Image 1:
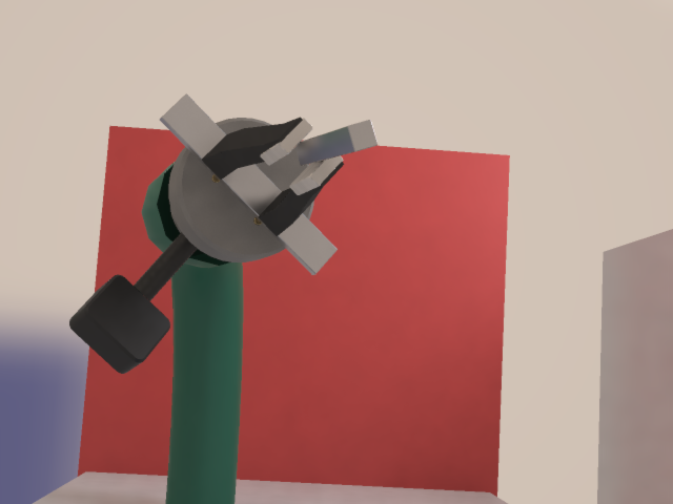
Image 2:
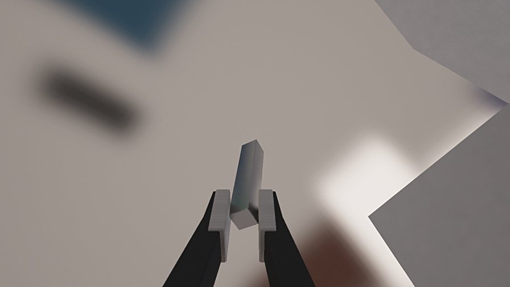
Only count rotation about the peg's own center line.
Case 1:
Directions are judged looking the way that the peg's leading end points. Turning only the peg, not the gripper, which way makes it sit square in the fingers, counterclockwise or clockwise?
Clockwise

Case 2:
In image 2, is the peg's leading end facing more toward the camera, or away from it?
Away

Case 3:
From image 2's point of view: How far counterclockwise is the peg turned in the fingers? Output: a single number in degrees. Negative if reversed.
28

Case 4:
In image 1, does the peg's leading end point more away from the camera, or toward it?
Toward

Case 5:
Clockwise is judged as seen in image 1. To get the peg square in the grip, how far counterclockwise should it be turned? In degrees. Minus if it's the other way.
28
